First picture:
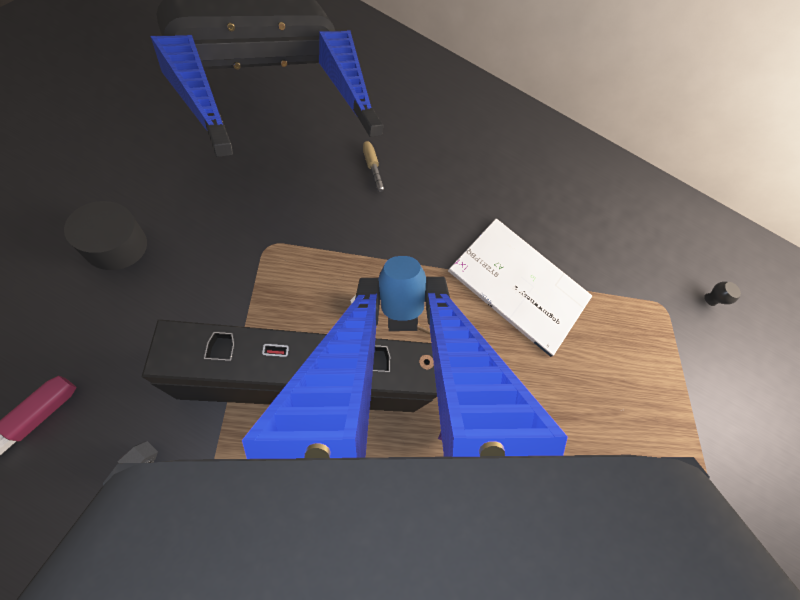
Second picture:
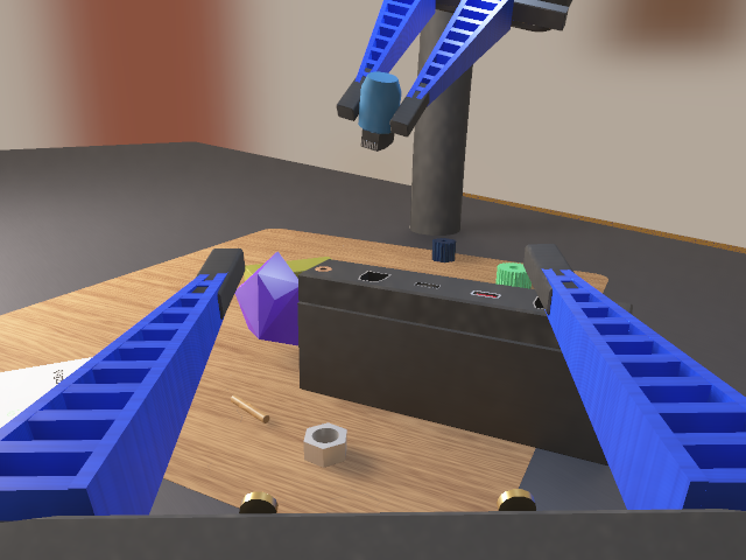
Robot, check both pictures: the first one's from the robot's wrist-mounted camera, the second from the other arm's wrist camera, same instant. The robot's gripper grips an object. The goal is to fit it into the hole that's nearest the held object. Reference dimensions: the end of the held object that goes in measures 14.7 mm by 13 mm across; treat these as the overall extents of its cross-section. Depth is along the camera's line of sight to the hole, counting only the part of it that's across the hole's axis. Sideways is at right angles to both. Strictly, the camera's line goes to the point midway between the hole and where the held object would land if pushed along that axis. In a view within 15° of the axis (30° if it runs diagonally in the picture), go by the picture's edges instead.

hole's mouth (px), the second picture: [373, 276]
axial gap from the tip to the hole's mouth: 69 mm
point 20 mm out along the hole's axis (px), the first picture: [384, 349]
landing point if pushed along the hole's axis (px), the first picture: [378, 358]
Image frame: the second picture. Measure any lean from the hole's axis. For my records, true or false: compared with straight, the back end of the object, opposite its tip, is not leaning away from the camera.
True
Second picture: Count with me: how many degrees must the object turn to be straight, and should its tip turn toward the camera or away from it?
19.7 degrees, toward the camera.
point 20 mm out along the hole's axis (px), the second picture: [374, 240]
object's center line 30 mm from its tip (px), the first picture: [402, 273]
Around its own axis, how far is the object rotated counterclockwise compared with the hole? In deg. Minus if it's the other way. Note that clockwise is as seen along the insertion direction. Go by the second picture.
0.0
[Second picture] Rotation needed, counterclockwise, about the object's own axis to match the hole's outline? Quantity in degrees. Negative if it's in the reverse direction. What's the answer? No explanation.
0.0
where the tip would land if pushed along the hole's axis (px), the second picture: [373, 276]
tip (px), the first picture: [402, 318]
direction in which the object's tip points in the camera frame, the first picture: [0.01, 0.64, 0.77]
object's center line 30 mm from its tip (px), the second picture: [382, 84]
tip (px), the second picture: [375, 144]
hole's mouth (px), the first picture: [378, 358]
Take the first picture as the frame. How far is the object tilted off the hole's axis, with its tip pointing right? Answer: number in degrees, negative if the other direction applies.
+18.6
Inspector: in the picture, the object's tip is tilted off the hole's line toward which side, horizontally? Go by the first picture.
Right
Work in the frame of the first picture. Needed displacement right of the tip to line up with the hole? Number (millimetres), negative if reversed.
0
